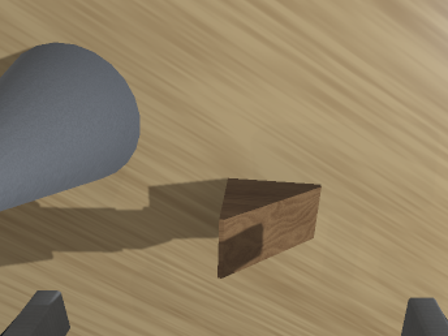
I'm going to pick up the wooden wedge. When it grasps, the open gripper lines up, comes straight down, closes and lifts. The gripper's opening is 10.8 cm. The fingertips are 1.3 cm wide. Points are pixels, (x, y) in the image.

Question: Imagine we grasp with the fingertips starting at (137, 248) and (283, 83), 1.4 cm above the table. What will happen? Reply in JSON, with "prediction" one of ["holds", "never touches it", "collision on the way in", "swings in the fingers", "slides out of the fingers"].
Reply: {"prediction": "never touches it"}
